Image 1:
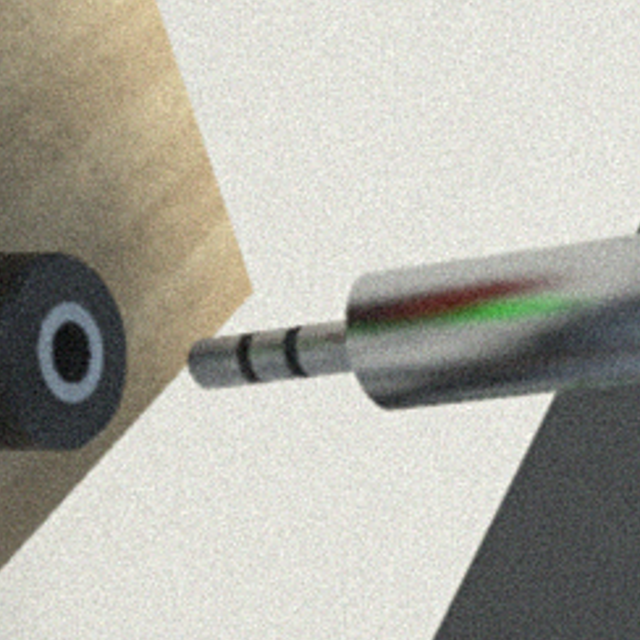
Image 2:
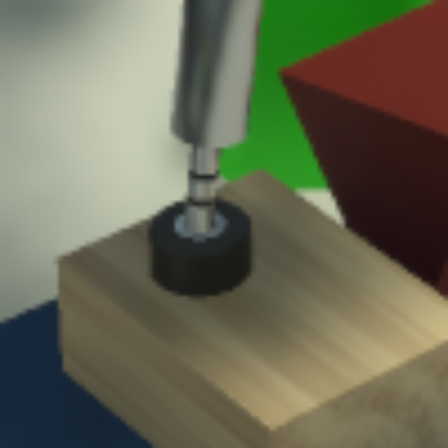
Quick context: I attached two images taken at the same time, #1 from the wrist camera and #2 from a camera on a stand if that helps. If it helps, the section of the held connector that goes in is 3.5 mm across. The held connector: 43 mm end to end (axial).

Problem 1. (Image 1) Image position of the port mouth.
(71, 352)
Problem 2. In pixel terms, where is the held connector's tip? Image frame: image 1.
(198, 365)
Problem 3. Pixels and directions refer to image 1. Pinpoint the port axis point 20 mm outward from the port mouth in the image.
(362, 354)
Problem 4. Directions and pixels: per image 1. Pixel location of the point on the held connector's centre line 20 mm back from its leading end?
(465, 330)
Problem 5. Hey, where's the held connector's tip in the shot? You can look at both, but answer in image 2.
(197, 230)
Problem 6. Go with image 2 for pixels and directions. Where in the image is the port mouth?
(200, 224)
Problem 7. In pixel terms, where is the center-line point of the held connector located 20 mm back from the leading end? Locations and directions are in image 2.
(213, 84)
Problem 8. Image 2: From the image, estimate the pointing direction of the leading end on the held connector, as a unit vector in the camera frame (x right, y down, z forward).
[-0.16, 0.91, 0.37]
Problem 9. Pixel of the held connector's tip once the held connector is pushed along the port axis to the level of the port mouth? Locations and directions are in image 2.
(198, 259)
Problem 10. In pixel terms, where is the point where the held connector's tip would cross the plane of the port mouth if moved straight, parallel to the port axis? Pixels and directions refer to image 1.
(140, 365)
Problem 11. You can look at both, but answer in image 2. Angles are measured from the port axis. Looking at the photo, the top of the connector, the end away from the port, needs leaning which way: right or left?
left
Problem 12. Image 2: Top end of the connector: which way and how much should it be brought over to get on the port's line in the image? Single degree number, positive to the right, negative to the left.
-6.6°
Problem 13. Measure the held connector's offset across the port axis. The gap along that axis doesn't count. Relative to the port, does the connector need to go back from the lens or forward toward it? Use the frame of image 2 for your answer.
Back from the lens, 7.4 mm.
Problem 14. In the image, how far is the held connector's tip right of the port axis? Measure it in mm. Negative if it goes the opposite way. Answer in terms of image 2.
-0.3
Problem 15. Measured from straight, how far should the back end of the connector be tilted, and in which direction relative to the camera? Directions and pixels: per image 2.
3.8°, toward the camera
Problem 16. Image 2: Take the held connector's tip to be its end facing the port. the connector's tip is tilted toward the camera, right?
yes
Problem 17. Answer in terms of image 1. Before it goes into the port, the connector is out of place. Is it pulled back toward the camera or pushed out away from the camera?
Pushed out
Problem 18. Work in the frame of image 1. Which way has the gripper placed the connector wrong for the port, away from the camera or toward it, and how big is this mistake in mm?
Away from the camera, 7.3 mm.
